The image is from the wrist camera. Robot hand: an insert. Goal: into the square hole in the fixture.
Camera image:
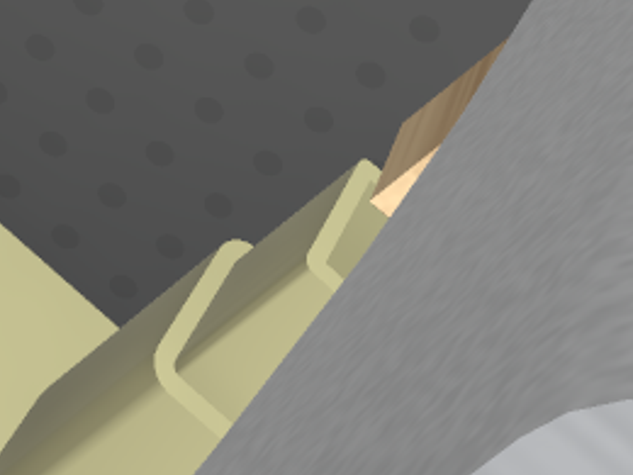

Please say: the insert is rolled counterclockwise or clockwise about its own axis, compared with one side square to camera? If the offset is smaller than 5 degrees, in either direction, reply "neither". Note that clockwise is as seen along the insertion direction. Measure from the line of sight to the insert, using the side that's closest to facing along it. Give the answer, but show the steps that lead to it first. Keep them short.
Across its tip, its midline runs from (386, 167) to (463, 232)
Square to the camera, that would run from (395, 156) to (456, 243)
So it's rolled about 22° counterclockwise
Answer: Counterclockwise

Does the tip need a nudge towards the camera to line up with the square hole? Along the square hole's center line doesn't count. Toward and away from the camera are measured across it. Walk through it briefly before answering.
Tip at (425, 199), square hole at (394, 261)
Gap along the axis ≈ 9.4 mm
Pushed straight in, it lands at (354, 256)
Its miss has a component of 30.0 px towards the camera
Scale that way ≈ 7.85 px/mm
Offset = 30.0 / 7.85 = 3.8 mm
Answer: No

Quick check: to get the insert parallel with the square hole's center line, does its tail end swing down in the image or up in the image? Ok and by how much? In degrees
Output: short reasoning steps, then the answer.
Tip at (425, 199)
10 mm back along its center line: (504, 138)
If it were straight, that would be at (504, 138)
The difference has a component of 0.0 px down in the image
At about 11.98 px/mm, that's 0.0 / 11.98 = 0.0 mm
Its tail end leans asin(0.0 / 10) = 0° that way
Answer: 0 degrees

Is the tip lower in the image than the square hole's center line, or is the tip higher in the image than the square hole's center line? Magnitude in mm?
Higher, 2.6 mm

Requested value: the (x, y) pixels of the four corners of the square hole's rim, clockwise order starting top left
(370, 179), (458, 261), (419, 348), (325, 262)

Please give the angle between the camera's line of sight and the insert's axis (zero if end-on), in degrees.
52 degrees
